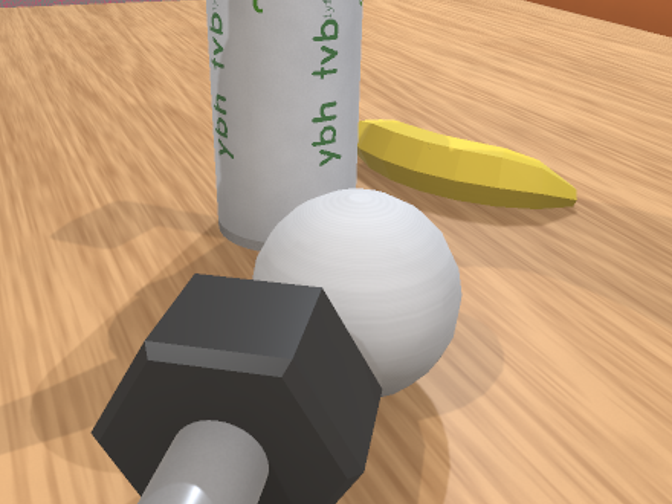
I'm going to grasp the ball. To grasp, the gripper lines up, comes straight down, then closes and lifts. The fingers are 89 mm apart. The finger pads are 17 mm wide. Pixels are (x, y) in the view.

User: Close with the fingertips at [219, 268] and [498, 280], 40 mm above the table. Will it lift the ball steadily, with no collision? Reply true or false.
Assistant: true
